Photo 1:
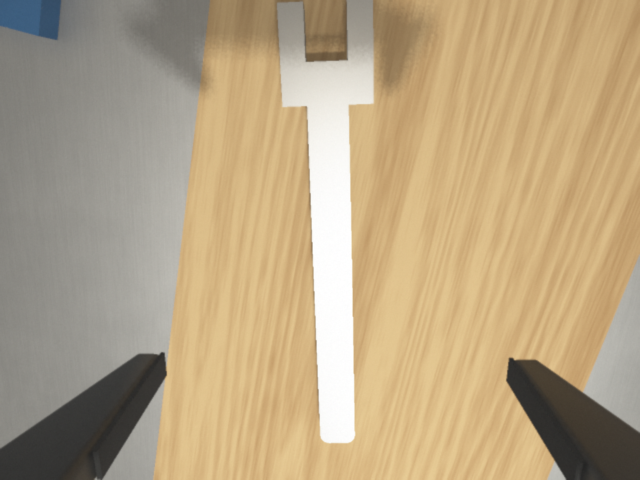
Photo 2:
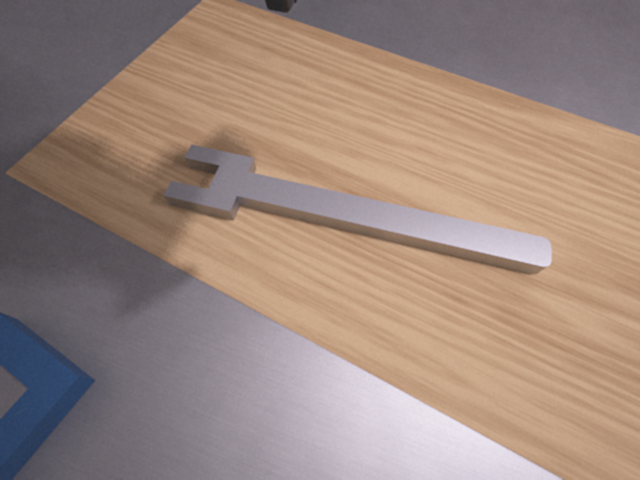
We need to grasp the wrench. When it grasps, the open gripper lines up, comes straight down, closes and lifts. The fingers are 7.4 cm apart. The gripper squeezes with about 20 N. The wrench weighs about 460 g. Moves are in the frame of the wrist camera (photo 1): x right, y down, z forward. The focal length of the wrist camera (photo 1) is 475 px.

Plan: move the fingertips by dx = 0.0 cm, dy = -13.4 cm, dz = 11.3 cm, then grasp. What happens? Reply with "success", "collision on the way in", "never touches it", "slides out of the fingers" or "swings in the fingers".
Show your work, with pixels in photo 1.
Open fingertips: (247, 6) and (409, 5)
Their height above the table: 0.6 cm
Way in: clear.
The fingers overlap it by 0.5 cm from their tips.
Width at the pads: 4.2 cm
Once gripped, the pads press on it head-on.
Weight: about 460 g
Center of mass: (331, 227), 10.5 cm horizontally from the middle of where it's gripped
That's more twist than the pads can resist.
Answer: swings in the fingers
